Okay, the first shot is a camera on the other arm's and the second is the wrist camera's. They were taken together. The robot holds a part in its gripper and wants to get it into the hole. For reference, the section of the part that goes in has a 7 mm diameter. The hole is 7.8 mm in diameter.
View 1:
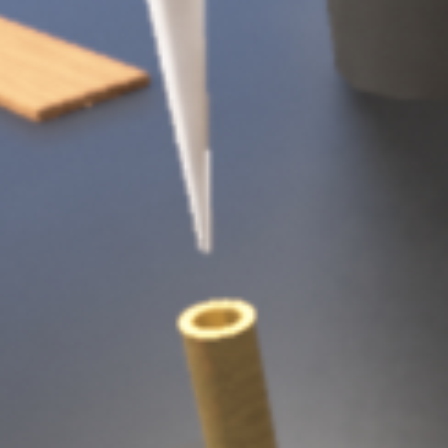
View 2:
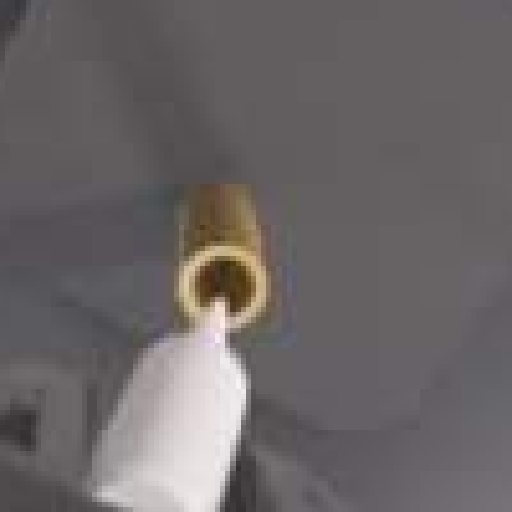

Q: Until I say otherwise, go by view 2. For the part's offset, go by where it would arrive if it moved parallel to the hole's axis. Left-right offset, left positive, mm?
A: 0.9 mm

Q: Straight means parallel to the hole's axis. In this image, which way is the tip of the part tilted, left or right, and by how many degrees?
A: Right, 6 degrees

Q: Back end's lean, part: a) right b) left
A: b

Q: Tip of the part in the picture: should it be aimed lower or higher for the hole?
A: higher
